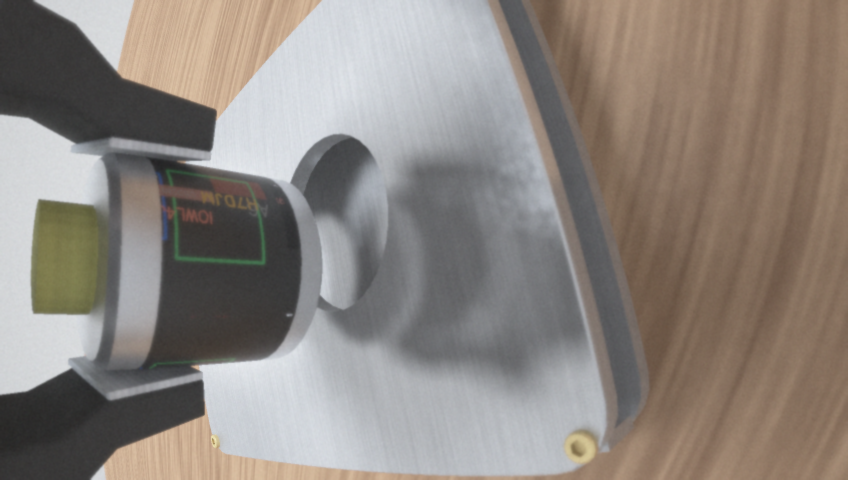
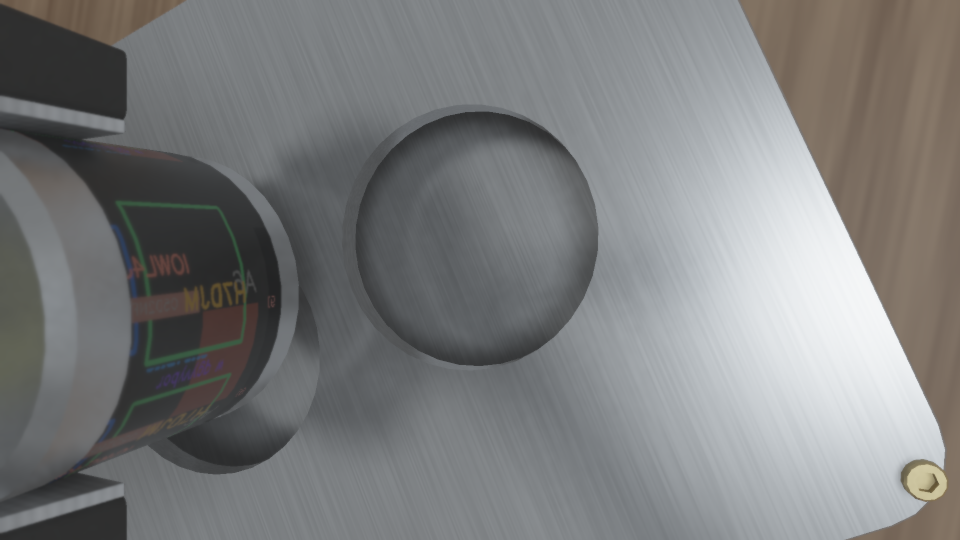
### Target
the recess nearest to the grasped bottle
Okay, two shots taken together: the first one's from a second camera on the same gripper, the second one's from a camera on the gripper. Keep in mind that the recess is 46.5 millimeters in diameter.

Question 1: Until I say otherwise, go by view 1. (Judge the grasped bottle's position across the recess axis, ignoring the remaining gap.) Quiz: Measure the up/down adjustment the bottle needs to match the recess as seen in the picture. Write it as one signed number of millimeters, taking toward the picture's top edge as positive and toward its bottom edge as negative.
+12 mm
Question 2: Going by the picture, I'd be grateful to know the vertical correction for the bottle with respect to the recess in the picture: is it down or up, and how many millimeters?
Up, 12 mm
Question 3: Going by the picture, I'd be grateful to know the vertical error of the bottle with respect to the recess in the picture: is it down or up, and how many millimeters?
Down, 12 mm
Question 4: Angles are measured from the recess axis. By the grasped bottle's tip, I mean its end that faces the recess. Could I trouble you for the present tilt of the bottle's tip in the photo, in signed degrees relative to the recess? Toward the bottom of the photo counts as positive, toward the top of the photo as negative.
+3°
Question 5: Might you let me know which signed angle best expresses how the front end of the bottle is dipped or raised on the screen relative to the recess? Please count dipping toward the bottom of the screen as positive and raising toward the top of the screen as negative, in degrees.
+3°
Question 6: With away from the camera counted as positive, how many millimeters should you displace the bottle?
-6 mm
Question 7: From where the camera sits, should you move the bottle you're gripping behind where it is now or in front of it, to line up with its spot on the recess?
In front
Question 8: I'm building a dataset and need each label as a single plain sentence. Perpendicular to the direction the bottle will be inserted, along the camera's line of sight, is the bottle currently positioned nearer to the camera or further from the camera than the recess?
It is positioned further from the camera.
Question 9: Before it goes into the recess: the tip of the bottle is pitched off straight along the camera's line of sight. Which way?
Away from the lens
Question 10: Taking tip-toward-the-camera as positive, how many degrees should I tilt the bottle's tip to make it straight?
3 degrees
